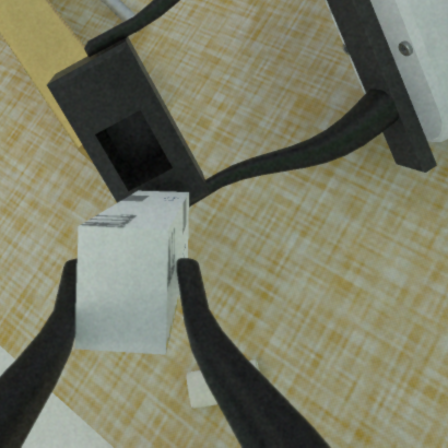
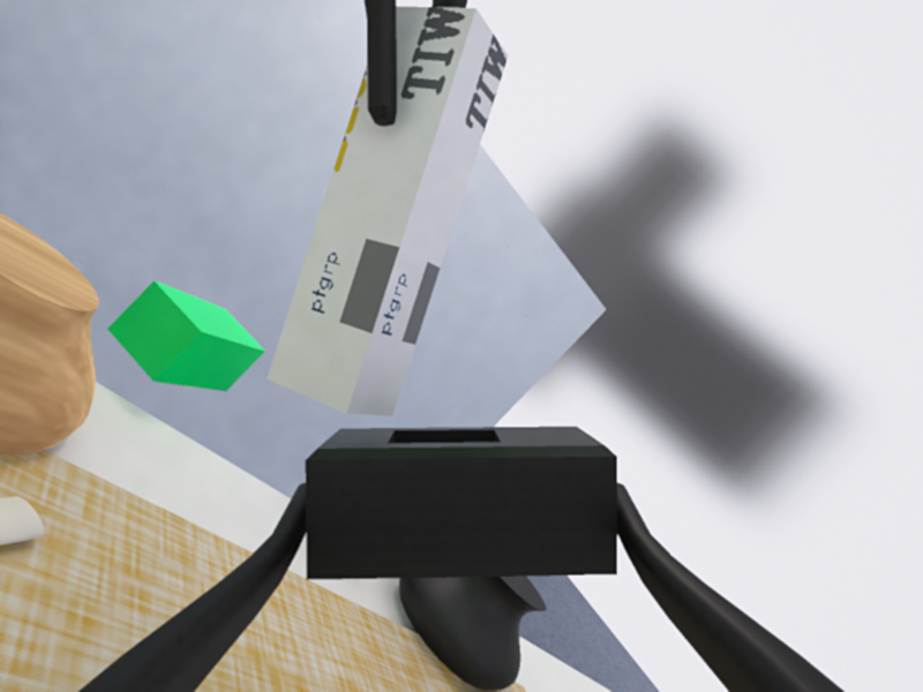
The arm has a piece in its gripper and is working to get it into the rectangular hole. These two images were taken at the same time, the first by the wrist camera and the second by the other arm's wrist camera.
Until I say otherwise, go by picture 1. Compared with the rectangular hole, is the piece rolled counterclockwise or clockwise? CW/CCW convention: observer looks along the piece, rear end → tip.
Clockwise
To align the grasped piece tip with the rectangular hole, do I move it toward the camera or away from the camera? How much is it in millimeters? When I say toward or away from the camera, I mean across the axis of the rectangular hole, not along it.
Toward, 21.1 mm
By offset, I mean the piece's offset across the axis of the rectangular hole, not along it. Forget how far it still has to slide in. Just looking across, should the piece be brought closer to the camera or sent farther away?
closer
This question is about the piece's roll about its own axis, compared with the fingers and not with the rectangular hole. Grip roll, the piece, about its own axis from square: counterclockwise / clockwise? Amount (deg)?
Clockwise, 1.2°
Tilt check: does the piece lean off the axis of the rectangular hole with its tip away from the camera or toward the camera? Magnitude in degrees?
Away, 16.9°
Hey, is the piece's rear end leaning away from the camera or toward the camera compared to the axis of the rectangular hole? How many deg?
Toward, 16.9°
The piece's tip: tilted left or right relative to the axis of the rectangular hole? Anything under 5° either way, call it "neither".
Right
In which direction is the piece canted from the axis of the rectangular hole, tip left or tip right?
Right
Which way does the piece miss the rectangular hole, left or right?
right
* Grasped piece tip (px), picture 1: (162, 226)
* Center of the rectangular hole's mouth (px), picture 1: (134, 151)
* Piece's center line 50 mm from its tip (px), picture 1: (140, 260)
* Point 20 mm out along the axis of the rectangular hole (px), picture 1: (134, 173)
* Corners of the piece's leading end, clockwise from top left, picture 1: (138, 190), (189, 192), (187, 262), (136, 259)
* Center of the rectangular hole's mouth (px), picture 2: (444, 435)
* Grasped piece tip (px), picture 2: (330, 397)
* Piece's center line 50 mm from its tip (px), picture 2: (409, 151)
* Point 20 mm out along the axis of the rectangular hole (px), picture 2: (443, 330)
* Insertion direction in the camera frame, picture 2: [0.01, 1.00, 0.01]
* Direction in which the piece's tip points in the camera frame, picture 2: [-0.31, 0.95, 0.01]
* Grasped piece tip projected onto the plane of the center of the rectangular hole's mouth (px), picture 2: (331, 434)
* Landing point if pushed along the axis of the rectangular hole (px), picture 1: (161, 216)
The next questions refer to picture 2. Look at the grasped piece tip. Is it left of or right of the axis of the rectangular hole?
Left
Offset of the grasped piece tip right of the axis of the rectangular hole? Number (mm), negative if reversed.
-21.6
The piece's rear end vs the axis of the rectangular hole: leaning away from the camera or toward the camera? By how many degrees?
Toward, 2.4°
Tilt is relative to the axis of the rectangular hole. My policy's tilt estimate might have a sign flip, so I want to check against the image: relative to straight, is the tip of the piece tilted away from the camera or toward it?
The tip is tilted away from the camera.
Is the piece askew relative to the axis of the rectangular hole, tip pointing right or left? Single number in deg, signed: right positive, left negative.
-18.1
